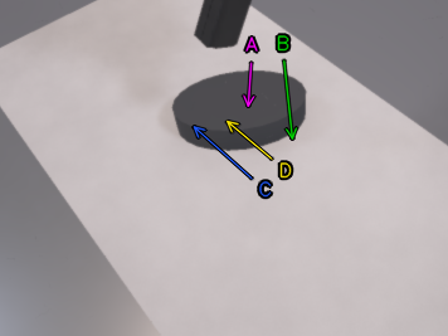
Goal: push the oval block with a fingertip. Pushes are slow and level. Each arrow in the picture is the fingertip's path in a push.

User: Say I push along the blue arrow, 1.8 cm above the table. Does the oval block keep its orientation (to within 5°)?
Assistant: No
